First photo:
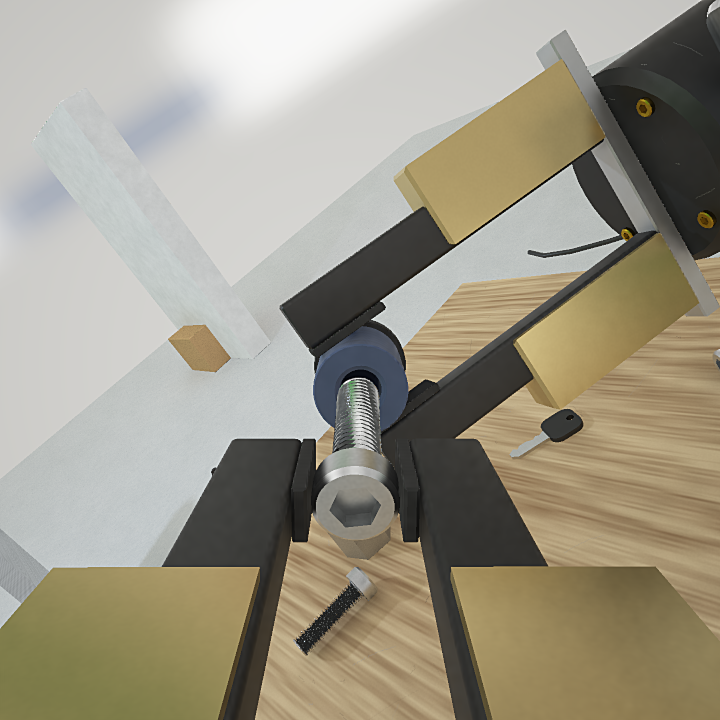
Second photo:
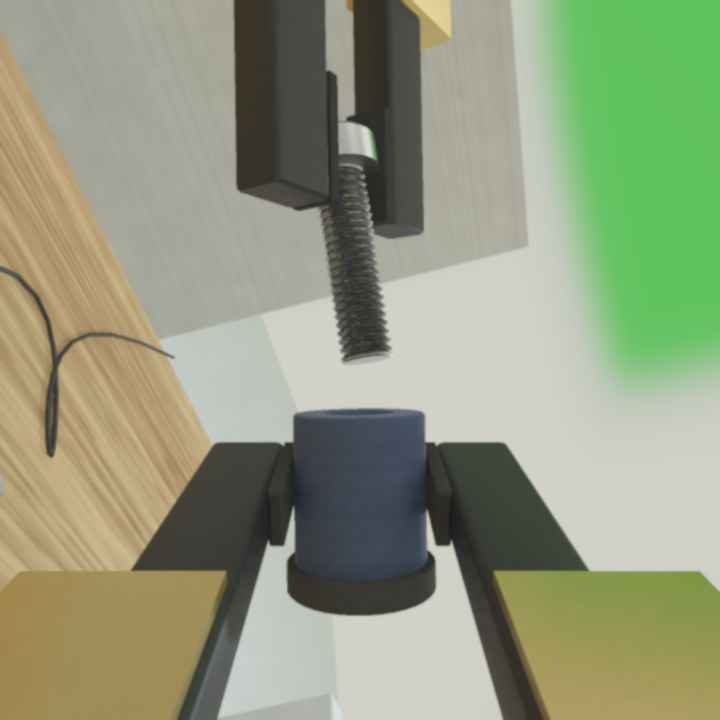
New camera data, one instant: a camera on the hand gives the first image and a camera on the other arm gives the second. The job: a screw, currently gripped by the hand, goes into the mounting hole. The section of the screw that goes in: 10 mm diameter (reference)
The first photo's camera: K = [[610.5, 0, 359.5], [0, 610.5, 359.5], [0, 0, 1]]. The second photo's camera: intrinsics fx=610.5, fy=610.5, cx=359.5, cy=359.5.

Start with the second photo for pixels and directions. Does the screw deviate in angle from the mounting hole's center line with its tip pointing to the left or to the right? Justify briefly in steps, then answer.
Tip at [367, 360]
30 mm back along its center line: [343, 204]
If it were straight, that would be at [365, 197]
The difference has a component of 22.0 px to the left
At about 5.36 px/mm, that's 22.0 / 5.36 = 4.1 mm
Its back end leans asin(4.1 / 30) = 8° that way, so its tip points to the right
Answer: right
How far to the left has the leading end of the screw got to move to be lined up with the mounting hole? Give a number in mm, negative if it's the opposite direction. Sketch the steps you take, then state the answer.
Tip at [367, 360], mounting hole at [358, 412]
Gap along the axis ≈ 9.6 mm
Pushed straight in, it lands at [368, 412]
Its miss has a component of 9.4 px to the right
Scale that way ≈ 5.45 px/mm
Offset = 9.4 / 5.45 = 1.7 mm
Answer: 1.7
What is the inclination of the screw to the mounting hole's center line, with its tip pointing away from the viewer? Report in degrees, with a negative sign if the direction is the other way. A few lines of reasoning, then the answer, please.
If it were straight, the screw would be seen about 91° from end-on
It's seen about 97° from end-on
Its back end leans 97 - 91 = 6° away from the viewer, so its tip points toward the viewer
Answer: -6
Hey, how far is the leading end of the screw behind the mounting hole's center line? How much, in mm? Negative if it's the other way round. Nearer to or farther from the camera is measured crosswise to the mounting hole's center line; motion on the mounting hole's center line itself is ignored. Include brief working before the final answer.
The second photo: tip at [367, 360], mounting hole at [358, 412]
The first photo: tip at [358, 395], mounting hole at [360, 391]
Let g be the gap along the axis, d the offset away from the second photo's camera, and s the offset to the right in the second photo
s ≈ 1.7 mm
In the second photo it looks 9.5 mm out along the axis: 1.0 g + 0.07 d = 9.5
In the first photo it looks -0.6 mm across the axis (right is positive): -0.85 d - 0.53 s = -0.6
Solving: g = 9.5 mm, d = -0.4 mm
Answer: -0.4
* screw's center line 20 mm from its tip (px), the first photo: [357, 438]
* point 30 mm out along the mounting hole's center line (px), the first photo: [361, 431]
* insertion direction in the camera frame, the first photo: [-0.01, -0.22, 0.97]
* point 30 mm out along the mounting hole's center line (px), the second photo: [356, 249]
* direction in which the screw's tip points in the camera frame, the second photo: [0.15, 0.98, -0.12]
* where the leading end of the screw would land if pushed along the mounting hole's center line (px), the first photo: [358, 384]
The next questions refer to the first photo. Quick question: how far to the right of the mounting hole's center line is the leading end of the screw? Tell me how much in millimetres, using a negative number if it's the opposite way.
-0.6
